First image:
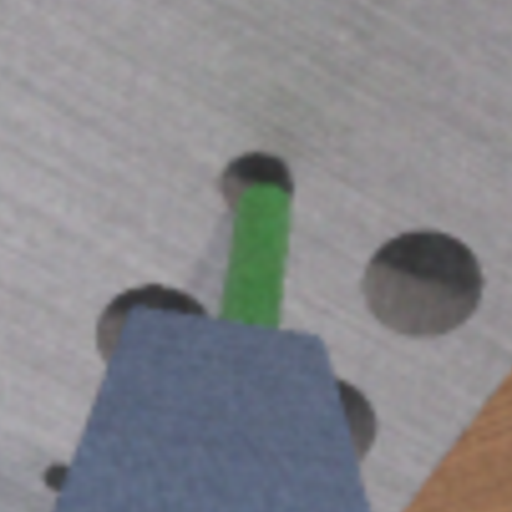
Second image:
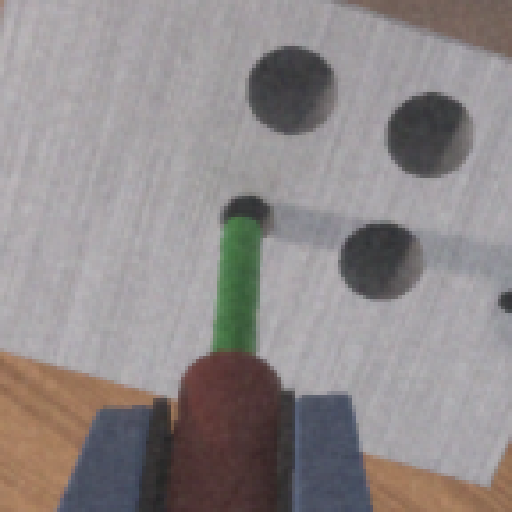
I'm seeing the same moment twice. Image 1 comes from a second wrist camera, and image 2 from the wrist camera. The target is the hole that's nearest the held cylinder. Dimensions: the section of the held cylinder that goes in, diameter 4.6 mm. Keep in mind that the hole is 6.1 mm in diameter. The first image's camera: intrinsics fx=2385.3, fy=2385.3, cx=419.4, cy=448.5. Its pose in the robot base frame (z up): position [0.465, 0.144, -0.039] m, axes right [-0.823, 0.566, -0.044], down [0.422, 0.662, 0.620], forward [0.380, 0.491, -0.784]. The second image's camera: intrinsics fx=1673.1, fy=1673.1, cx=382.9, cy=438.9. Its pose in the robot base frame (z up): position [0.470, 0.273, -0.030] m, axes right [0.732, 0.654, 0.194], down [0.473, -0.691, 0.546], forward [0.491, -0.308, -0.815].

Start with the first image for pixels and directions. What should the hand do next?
Swing the held cylinder's tail end 3 degrees right, pivoting on its tip. Shift the held cylinder 1 mm left. Then slide it straight in.
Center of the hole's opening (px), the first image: (257, 189)
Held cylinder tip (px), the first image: (264, 209)
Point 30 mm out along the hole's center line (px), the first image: (251, 361)
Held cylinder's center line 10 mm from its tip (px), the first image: (257, 263)
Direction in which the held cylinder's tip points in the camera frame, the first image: [0.00, -0.50, 0.87]
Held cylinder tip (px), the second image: (241, 234)
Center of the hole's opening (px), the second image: (248, 220)
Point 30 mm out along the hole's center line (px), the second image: (241, 338)
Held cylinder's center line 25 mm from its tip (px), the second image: (234, 344)
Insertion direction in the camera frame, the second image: [-0.04, -0.51, 0.86]
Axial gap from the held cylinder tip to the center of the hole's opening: 5 mm
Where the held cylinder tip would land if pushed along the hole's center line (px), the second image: (242, 216)
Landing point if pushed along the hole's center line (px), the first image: (265, 183)
